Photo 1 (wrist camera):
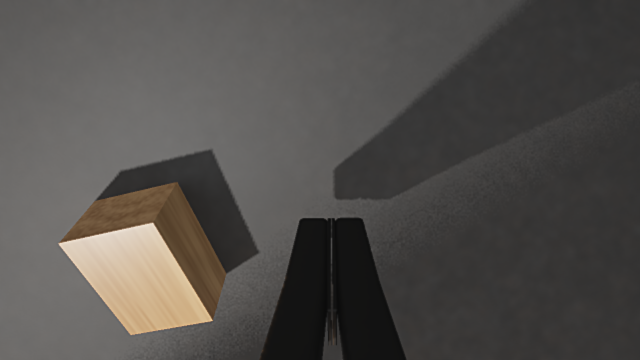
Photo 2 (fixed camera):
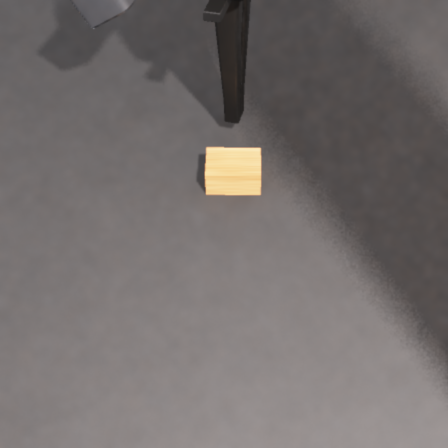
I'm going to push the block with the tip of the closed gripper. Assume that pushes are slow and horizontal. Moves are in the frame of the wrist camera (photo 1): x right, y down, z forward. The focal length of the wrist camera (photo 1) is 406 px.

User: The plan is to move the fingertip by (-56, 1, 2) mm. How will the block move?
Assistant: It slides, and turns counterclockwise by about 50° (seen from above).
